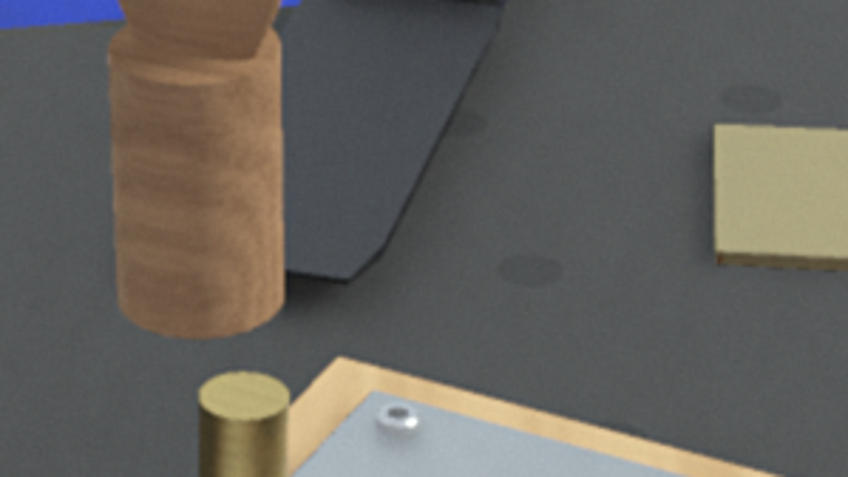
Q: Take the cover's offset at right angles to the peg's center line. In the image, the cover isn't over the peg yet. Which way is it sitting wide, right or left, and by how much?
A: Left, 4 mm

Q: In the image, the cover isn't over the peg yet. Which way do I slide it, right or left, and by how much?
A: Right, 4 mm

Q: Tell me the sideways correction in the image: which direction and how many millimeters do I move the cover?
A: Right, 4 mm

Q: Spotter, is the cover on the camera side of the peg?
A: Yes

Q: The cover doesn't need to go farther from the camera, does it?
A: Yes, it does.

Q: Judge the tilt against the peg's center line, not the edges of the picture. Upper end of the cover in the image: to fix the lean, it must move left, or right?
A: right
